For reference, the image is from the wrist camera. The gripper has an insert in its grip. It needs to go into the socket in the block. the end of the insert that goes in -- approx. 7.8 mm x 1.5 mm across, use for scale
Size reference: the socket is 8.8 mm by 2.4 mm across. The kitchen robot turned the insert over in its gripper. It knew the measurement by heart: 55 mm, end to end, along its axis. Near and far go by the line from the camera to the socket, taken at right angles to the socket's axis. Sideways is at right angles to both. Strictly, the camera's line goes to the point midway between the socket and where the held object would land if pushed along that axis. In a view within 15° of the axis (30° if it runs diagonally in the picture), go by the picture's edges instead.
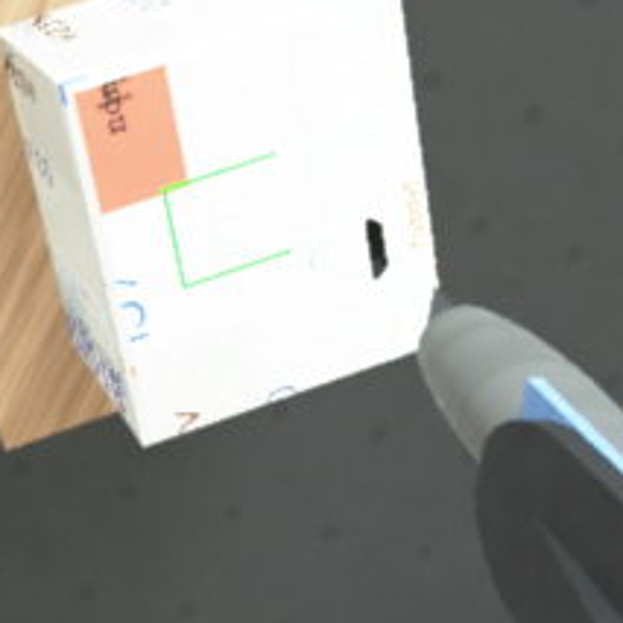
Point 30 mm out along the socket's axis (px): [589, 397]
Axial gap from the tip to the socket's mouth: 9 mm

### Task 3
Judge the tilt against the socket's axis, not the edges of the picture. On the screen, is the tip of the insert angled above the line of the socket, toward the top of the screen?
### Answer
Yes

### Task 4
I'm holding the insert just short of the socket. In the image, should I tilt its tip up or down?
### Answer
Down
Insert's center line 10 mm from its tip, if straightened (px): [501, 366]
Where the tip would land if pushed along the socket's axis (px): [382, 278]

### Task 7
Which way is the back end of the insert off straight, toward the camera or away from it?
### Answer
Toward the camera, by 6.1°.

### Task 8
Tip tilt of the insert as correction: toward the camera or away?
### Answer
As correction, the tip should be tilted 6.1° toward the camera.
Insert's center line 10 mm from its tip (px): [485, 371]

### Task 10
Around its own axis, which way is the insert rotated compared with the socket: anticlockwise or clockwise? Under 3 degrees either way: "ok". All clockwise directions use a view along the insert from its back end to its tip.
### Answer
Clockwise

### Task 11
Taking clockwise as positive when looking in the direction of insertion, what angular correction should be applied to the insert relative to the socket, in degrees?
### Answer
-15.7°
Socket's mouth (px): [377, 247]

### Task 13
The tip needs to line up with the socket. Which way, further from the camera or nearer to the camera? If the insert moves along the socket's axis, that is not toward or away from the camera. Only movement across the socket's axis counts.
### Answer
Nearer

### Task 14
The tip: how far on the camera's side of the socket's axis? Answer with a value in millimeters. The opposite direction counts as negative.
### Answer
-3
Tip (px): [433, 316]

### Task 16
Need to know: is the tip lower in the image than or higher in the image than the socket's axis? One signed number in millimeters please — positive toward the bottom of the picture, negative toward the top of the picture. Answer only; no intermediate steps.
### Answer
3

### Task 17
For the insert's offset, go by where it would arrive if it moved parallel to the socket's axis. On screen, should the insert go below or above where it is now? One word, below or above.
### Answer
above
